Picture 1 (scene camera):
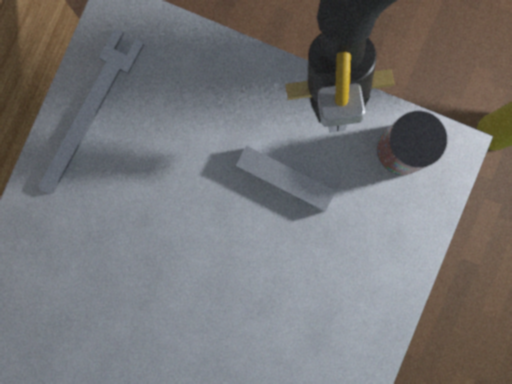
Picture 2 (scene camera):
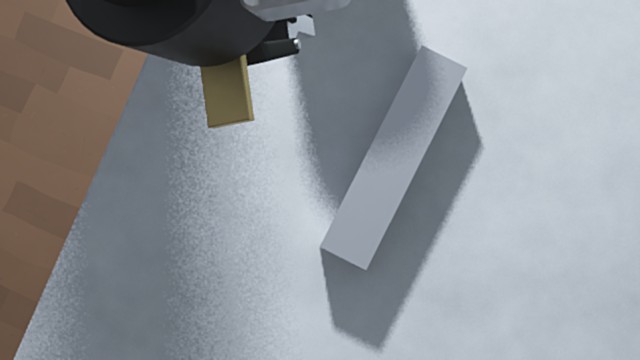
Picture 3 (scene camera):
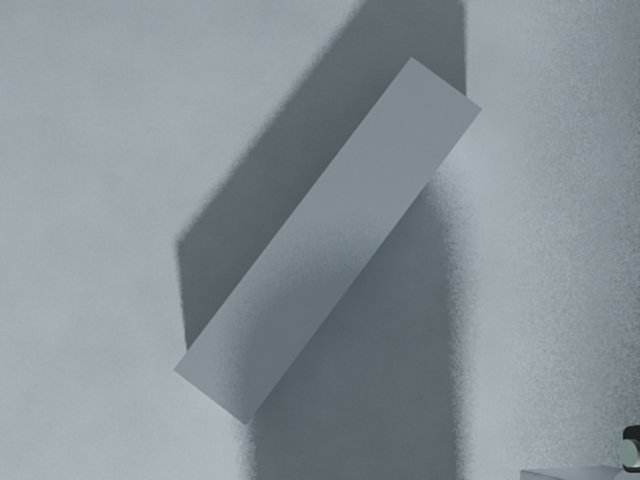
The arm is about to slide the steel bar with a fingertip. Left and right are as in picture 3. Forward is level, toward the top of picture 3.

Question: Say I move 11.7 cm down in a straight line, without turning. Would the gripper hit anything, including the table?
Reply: No
